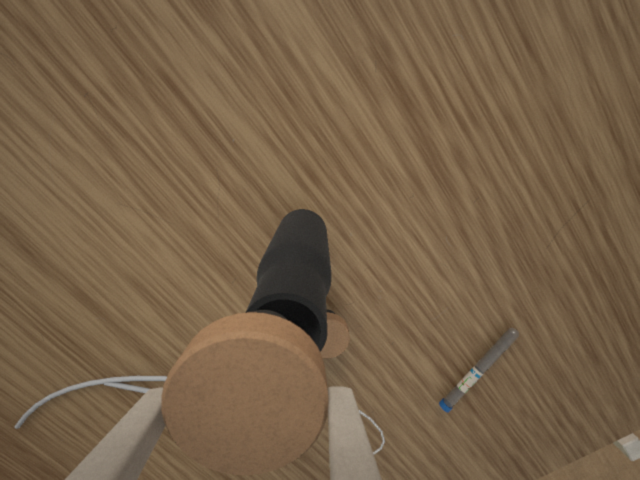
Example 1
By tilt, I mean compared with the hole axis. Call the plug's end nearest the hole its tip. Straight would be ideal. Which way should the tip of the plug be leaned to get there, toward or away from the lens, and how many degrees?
Toward the lens, 6.0°
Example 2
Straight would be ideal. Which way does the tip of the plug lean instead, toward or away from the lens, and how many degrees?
Away from the lens, 6.0°
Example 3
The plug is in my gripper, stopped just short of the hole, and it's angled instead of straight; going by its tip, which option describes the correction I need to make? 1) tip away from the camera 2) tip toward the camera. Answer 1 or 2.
2
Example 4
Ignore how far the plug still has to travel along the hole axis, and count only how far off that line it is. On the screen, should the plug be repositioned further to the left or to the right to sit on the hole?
It should be repositioned further to the right.
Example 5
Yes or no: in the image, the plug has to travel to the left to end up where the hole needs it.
No
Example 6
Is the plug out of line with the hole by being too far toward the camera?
Yes
